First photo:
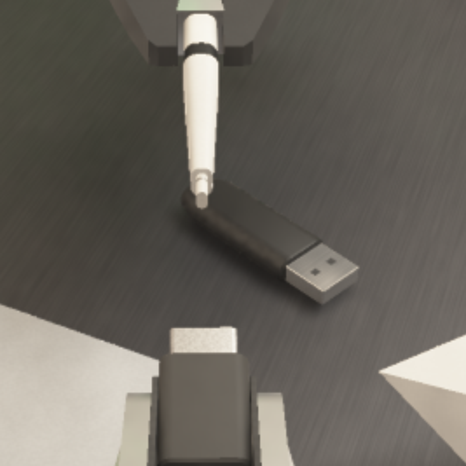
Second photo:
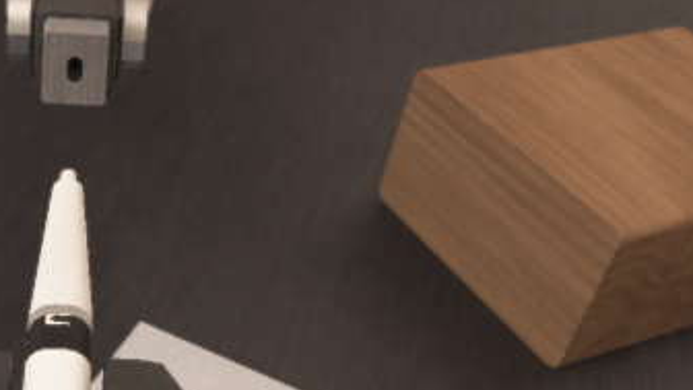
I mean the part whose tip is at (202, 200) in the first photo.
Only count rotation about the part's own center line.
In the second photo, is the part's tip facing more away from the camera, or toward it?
Away
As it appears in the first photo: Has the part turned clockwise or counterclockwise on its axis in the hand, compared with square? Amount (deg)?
0.0 degrees
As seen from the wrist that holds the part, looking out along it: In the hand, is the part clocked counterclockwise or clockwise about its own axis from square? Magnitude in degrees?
0.0 degrees
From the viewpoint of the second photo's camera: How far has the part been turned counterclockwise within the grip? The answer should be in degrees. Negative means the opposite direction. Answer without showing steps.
0.0
